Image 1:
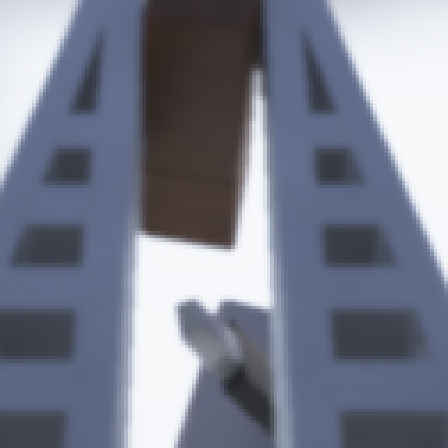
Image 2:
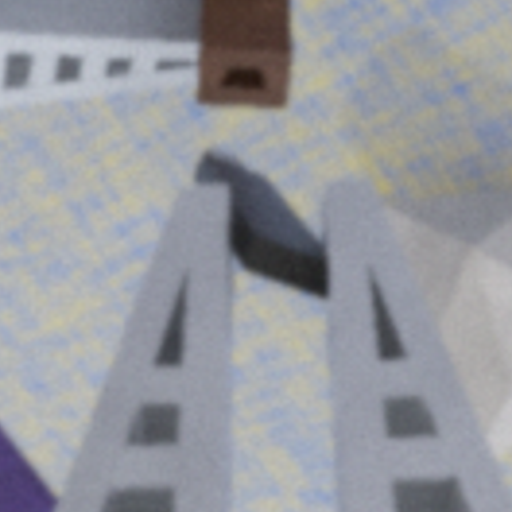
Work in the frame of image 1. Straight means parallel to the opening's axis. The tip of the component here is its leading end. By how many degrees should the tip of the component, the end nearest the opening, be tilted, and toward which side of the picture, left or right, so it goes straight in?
35° to the right

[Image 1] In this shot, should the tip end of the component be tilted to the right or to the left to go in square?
It should be tilted to the right.

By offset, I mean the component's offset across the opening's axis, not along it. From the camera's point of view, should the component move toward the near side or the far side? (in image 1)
Toward the far side.

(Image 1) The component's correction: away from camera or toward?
Away from the camera.

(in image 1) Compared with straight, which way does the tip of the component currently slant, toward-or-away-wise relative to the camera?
Toward the camera

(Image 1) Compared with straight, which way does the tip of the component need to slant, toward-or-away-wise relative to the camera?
Away from the camera

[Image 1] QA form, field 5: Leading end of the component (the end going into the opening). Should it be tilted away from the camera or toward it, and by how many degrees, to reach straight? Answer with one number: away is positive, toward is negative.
3°
